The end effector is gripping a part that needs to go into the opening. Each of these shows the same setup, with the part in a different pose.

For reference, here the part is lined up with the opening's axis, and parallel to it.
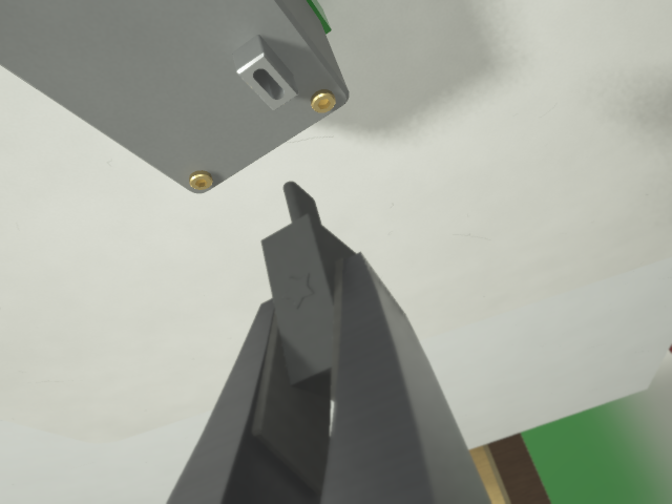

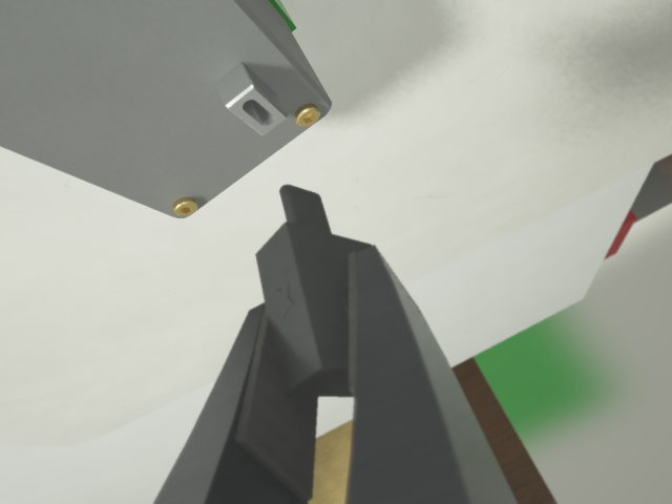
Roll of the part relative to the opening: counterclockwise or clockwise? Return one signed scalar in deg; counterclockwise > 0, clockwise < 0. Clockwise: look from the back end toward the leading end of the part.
22

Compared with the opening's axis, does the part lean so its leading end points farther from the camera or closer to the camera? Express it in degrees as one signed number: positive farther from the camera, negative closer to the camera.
9

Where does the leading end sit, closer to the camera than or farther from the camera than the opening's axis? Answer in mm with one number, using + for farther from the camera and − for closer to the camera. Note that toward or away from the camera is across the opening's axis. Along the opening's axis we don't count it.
-2.2
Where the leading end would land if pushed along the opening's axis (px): (257, 104)
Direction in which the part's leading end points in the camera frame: [-0.24, -0.80, 0.55]
